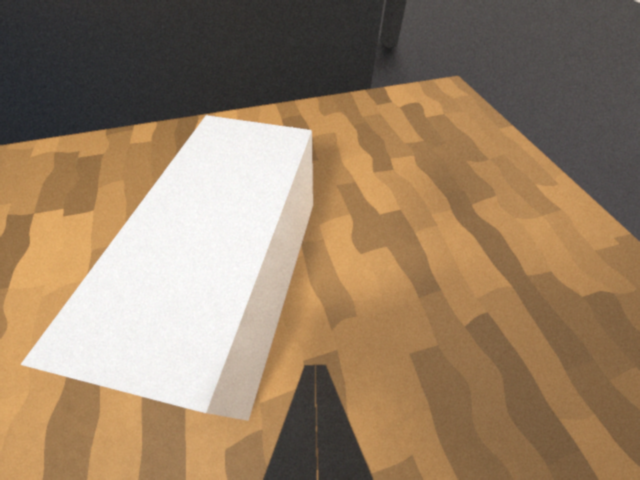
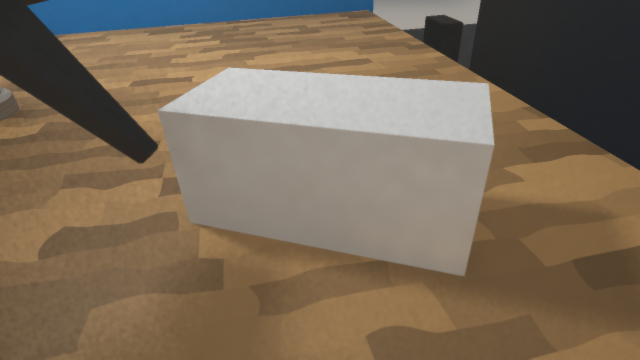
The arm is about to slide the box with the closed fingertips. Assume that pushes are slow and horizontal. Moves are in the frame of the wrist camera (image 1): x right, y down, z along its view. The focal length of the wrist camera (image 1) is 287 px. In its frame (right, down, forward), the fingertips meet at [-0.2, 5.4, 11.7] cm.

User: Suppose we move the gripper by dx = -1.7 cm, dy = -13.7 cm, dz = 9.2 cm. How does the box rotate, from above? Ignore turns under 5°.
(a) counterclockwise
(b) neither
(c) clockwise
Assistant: a
